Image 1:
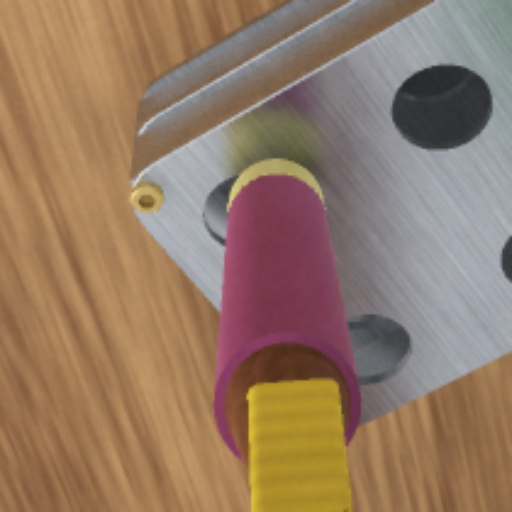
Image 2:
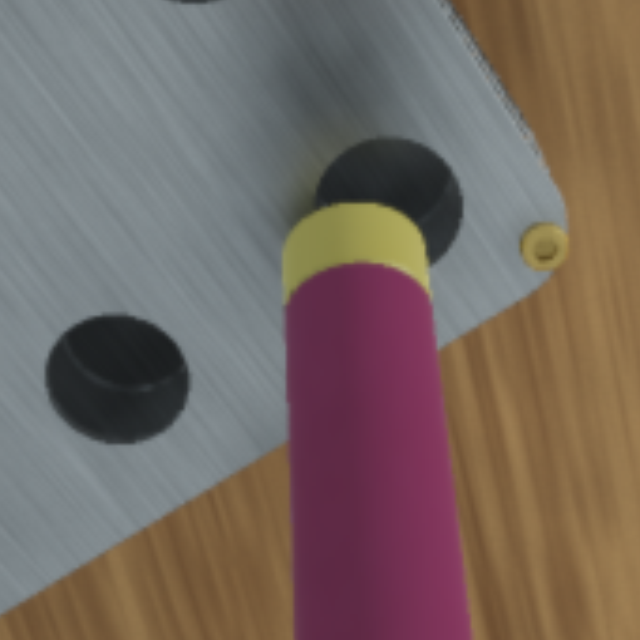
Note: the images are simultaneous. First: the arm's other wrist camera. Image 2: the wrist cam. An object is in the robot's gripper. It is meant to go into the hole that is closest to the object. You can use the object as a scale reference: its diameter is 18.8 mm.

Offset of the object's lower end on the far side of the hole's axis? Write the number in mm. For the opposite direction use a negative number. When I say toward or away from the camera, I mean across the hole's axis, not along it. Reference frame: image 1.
-4
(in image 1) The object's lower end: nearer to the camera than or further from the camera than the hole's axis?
nearer
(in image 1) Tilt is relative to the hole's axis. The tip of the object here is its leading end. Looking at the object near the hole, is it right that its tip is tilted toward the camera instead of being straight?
No
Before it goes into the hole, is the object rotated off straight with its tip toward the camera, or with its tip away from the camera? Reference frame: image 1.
It's rotated with its tip away from the camera.
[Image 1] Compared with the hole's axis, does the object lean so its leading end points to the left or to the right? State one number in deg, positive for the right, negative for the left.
0
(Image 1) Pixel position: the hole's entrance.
(252, 213)
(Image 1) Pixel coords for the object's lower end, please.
(276, 204)
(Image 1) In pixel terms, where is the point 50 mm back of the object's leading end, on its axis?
(281, 295)
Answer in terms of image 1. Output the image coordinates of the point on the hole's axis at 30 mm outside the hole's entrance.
(256, 319)
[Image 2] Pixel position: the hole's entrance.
(388, 209)
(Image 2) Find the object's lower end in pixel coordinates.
(353, 252)
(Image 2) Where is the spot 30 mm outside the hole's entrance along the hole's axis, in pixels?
(400, 294)
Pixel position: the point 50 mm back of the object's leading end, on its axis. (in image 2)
(377, 557)
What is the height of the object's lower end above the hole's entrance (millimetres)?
3 mm
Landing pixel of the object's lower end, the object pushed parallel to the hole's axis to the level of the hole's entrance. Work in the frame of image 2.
(353, 243)
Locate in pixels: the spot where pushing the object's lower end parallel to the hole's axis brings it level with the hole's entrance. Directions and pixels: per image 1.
(275, 194)
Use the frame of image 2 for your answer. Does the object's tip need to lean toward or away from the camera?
It needs to lean away from the camera.
